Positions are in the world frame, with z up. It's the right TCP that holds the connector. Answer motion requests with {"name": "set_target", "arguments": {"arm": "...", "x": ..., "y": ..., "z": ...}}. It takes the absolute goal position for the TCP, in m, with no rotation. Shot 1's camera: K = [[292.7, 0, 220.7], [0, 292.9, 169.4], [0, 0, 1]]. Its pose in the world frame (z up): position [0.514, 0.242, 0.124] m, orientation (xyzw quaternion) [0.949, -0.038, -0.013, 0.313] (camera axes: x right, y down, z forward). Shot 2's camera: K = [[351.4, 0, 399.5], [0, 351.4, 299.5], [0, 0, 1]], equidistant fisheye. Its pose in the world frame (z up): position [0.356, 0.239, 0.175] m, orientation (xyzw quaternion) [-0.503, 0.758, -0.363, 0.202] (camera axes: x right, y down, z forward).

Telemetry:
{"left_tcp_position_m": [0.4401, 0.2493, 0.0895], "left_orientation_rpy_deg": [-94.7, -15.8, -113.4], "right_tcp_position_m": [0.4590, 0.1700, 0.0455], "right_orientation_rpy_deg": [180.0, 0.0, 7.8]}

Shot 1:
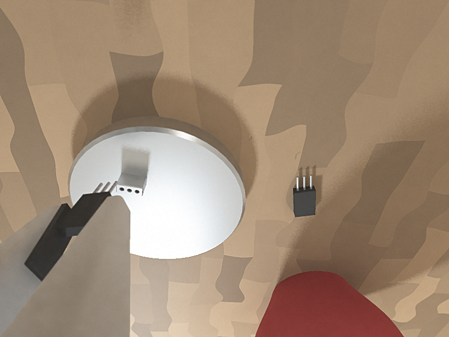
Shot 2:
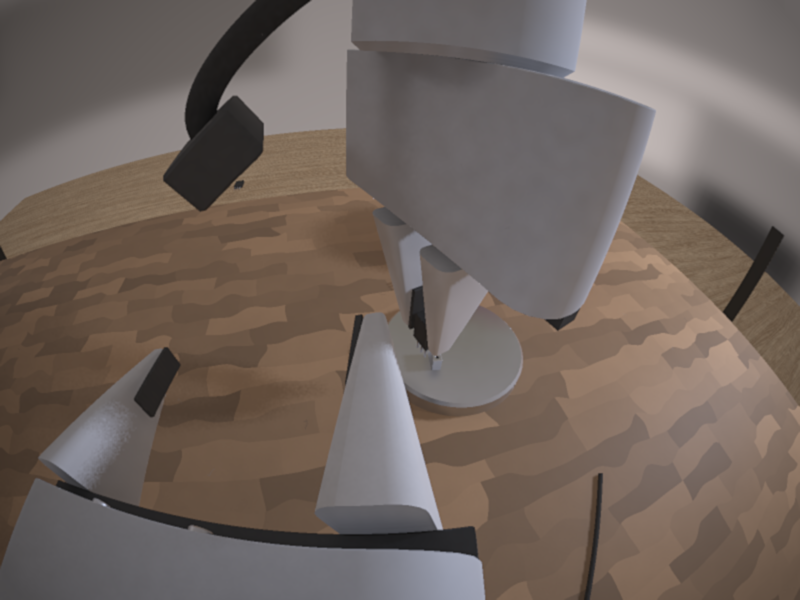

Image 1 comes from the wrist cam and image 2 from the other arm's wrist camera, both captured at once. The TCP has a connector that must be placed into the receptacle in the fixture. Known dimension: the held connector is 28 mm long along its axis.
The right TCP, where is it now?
[0.4590, 0.1700, 0.0455]
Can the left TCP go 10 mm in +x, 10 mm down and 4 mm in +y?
{"name": "set_target", "arguments": {"arm": "left", "x": 0.4501, "y": 0.2533, "z": 0.0795}}
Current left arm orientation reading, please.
[-94.7, -15.8, -113.4]
